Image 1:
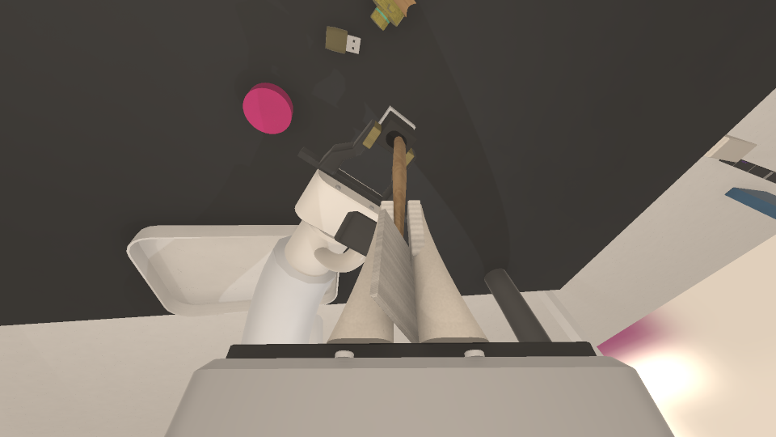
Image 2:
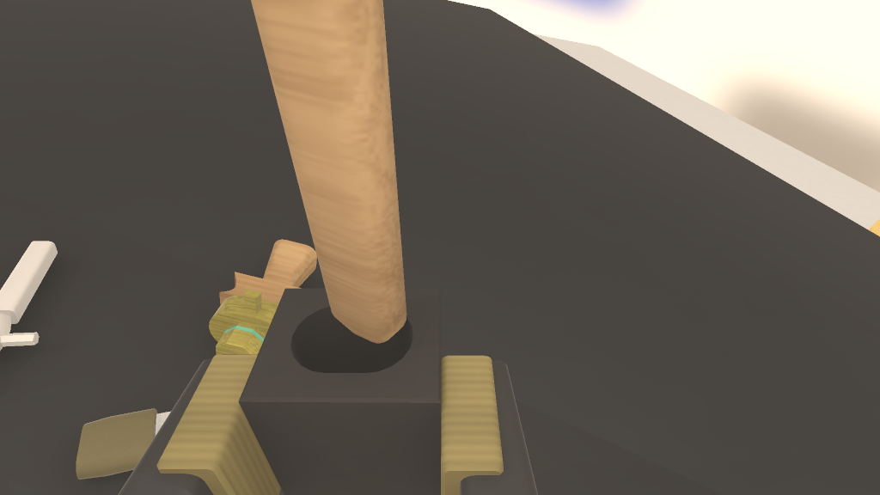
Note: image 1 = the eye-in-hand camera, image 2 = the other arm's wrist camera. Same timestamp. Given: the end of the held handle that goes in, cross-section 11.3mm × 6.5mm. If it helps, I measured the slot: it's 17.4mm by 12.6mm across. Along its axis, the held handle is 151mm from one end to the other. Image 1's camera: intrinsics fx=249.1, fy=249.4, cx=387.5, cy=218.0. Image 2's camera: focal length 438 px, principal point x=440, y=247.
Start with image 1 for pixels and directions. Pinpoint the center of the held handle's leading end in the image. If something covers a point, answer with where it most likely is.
x=399, y=141
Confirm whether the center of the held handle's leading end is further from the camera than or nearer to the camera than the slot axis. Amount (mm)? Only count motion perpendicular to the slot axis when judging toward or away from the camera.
Further, 0.9 mm
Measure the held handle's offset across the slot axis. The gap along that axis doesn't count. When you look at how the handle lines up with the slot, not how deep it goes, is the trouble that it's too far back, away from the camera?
Yes
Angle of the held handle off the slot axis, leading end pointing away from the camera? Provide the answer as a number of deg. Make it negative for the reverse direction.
-4
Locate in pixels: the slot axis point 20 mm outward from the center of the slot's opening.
x=397, y=148
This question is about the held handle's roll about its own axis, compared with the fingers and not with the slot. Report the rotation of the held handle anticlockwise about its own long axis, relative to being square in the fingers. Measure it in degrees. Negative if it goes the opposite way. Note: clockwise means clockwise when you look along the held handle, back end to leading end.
25
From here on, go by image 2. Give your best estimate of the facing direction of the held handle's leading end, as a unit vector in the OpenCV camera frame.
[0.00, 0.74, 0.68]
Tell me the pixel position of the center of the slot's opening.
x=352, y=336
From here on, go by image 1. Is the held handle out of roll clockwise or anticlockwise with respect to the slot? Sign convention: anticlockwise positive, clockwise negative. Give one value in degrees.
-27
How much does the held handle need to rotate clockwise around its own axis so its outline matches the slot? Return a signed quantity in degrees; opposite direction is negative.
-27
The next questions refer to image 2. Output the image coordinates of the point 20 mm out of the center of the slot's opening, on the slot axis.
x=331, y=222
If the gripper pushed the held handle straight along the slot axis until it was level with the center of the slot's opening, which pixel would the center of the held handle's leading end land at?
x=371, y=329
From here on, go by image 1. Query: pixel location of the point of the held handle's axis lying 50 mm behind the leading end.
x=399, y=170
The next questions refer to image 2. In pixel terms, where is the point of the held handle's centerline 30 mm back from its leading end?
x=340, y=144
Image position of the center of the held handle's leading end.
x=371, y=328
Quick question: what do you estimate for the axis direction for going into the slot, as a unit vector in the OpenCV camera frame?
[0.00, 0.79, 0.62]
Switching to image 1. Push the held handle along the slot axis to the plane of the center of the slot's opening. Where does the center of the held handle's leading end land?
x=399, y=141
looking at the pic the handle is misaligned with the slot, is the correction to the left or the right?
to the left
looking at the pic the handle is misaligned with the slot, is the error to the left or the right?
to the right
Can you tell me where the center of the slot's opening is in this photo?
x=396, y=140
